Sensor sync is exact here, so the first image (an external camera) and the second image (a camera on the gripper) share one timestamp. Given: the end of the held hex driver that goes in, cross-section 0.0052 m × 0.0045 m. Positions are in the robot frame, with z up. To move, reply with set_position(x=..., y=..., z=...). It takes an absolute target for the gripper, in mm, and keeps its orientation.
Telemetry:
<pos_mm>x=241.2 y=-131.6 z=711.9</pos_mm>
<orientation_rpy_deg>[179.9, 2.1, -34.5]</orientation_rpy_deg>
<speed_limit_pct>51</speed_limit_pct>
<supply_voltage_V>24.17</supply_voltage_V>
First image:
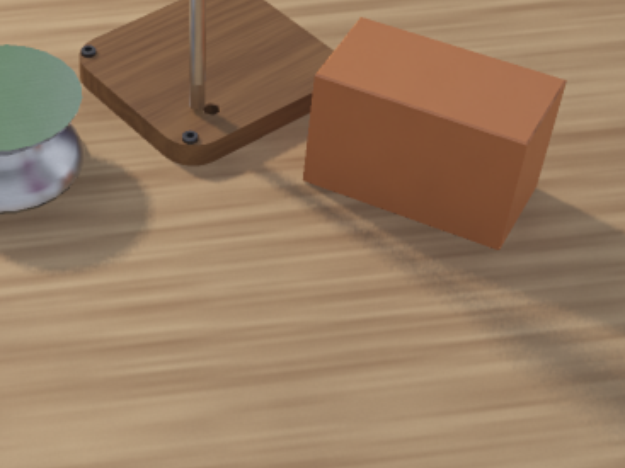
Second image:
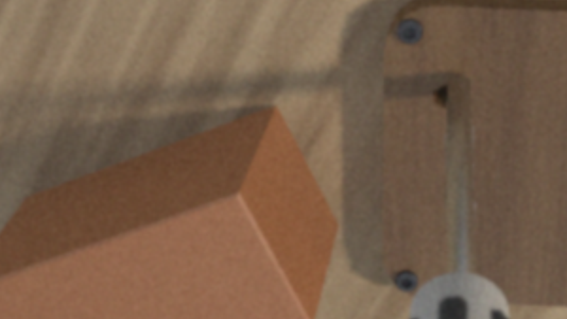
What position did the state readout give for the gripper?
x=241.2 y=-131.6 z=711.9
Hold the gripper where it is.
set_position(x=241.2, y=-131.6, z=711.9)
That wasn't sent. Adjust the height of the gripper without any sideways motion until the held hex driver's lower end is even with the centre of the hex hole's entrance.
set_position(x=241.2, y=-131.6, z=710.8)
